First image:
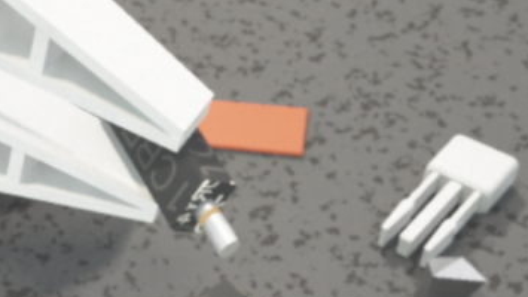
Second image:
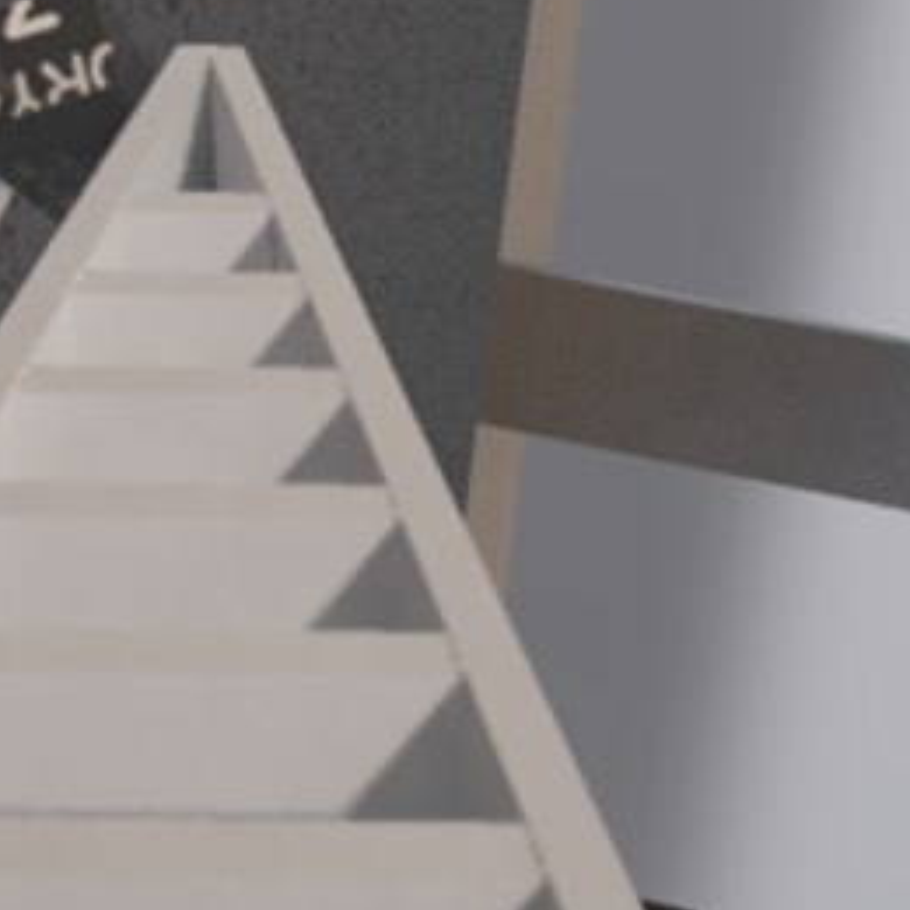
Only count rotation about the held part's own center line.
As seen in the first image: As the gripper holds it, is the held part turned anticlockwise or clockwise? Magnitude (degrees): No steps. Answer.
20° clockwise
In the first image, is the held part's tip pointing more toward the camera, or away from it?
Toward
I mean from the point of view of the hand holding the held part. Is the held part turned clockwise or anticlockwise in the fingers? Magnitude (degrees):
20° anticlockwise
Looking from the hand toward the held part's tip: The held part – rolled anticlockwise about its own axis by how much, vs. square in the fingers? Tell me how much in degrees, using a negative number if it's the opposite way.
20
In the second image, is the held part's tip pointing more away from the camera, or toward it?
Away
